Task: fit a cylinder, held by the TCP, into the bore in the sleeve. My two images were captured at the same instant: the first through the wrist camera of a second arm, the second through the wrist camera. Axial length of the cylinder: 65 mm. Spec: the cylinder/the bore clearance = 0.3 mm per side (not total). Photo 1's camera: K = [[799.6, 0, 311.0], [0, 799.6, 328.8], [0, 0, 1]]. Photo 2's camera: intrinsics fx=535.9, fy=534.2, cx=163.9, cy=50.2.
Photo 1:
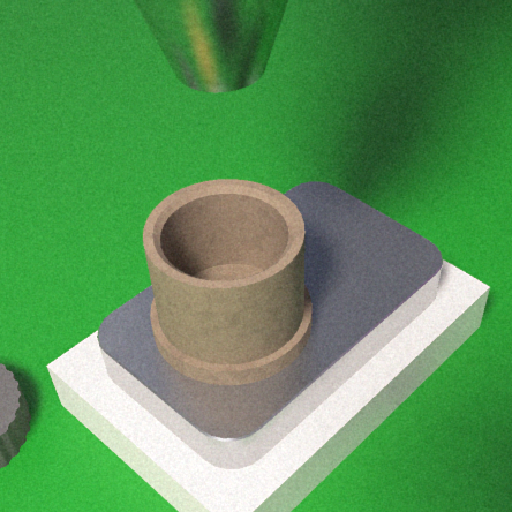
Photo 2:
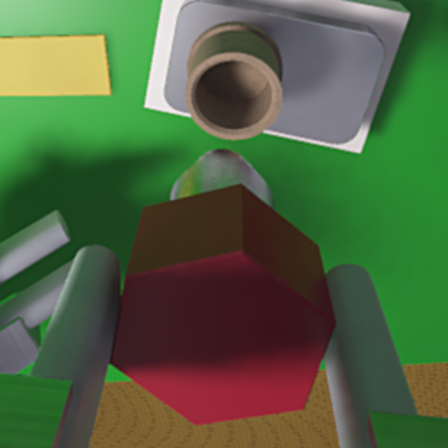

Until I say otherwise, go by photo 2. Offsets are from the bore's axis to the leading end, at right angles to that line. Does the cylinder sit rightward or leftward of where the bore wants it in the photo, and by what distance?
Leftward, 2.3 mm
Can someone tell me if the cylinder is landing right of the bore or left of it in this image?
It's landing left of it.
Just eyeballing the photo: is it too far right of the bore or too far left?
It's too far left.
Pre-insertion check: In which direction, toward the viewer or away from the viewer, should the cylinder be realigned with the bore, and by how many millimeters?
Toward the viewer, 4.7 mm
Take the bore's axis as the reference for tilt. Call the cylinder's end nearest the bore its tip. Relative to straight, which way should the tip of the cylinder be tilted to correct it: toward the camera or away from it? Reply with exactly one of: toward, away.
toward
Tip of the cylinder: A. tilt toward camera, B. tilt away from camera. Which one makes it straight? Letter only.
A
